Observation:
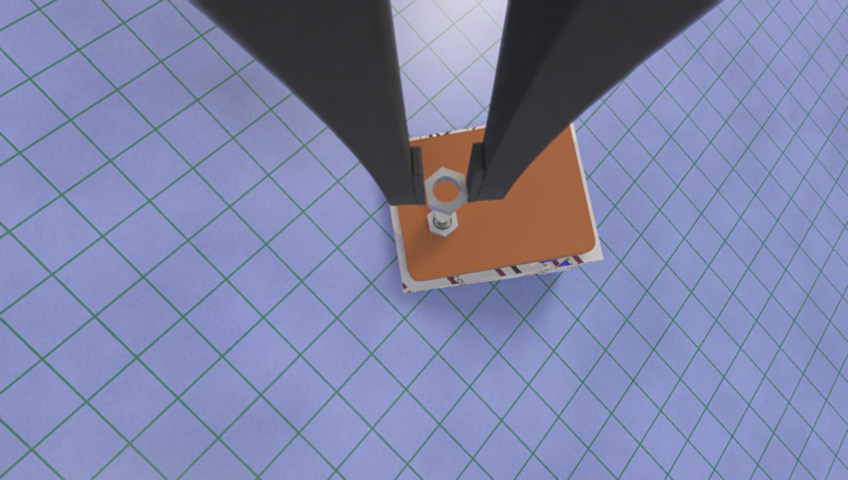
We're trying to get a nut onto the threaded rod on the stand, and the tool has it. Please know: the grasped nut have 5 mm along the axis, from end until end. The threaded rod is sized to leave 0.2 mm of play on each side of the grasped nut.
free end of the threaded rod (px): [443, 212]
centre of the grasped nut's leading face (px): [445, 194]
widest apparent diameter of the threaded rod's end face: 18 px
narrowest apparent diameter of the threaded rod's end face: 18 px
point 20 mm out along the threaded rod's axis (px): [443, 198]
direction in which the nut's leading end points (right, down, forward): [0.04, 0.16, 0.99]
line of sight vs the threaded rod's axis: 12 degrees
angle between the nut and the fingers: 0 degrees
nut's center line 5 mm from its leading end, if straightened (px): [446, 189]
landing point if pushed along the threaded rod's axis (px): [443, 223]

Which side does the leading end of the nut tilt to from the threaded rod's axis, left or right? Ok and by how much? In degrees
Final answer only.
0 degrees

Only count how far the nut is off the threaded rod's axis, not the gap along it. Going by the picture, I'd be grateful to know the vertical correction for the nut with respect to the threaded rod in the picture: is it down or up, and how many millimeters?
Up, 3.5 mm

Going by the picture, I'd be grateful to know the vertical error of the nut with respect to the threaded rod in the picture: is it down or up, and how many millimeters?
Down, 3.5 mm

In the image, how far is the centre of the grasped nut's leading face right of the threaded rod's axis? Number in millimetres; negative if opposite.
+0.2
